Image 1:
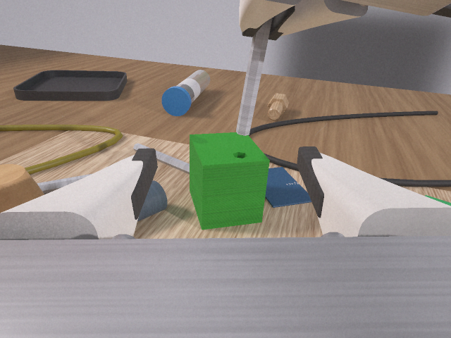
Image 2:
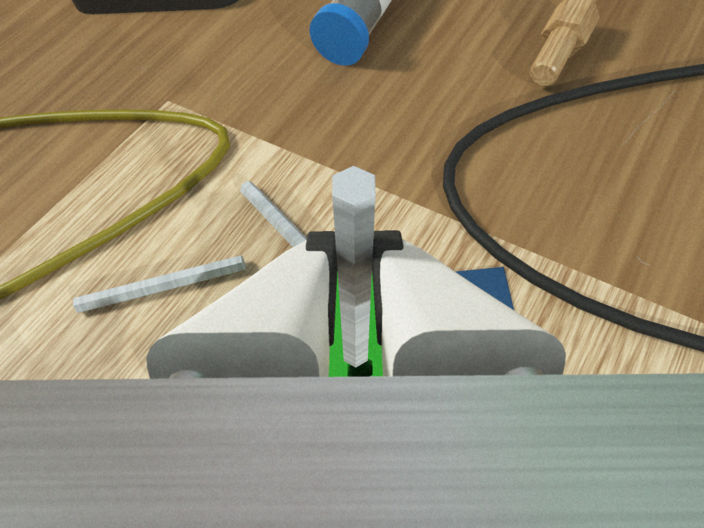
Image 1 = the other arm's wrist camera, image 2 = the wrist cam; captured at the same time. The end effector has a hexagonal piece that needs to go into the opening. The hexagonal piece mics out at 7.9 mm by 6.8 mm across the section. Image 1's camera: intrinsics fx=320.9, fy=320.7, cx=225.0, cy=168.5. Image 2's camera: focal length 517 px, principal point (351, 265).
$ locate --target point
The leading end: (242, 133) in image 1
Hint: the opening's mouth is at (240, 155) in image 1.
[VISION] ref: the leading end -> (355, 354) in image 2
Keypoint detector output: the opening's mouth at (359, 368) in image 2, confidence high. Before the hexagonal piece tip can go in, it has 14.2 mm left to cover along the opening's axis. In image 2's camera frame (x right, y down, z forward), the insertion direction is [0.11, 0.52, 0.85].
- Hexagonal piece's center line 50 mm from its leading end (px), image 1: (260, 39)
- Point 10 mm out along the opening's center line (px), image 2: (356, 356)
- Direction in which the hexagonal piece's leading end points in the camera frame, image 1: [-0.15, 0.87, 0.46]
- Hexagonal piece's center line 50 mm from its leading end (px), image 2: (354, 269)
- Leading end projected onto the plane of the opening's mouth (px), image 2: (360, 371)
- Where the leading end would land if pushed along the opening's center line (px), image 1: (240, 155)
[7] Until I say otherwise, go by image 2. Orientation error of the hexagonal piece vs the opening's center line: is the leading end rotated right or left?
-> Left
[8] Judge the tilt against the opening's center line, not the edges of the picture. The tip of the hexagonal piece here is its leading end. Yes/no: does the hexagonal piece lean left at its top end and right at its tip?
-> no
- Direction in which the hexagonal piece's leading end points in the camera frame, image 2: [0.01, 0.50, 0.87]
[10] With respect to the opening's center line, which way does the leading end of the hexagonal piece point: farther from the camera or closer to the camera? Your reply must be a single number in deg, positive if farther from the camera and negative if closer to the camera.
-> 3
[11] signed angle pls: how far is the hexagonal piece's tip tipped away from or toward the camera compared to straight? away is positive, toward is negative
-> +3°
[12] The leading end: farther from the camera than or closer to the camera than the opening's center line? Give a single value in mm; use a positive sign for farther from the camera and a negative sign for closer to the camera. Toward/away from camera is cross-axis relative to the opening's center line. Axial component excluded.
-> -1
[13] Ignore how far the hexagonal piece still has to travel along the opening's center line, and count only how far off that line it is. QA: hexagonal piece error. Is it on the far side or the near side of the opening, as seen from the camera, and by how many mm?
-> Near side, 1 mm
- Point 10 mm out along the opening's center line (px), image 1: (241, 139)
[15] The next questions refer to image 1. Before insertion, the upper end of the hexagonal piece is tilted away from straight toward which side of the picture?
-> Right
